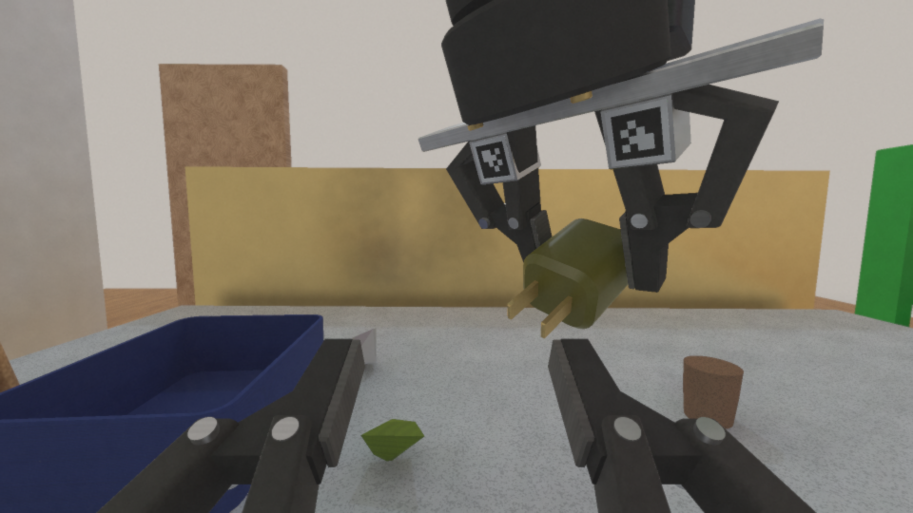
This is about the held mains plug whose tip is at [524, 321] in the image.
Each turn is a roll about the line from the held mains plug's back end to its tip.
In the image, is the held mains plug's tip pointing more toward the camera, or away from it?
Toward

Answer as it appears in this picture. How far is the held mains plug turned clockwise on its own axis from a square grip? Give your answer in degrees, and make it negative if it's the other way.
16.7
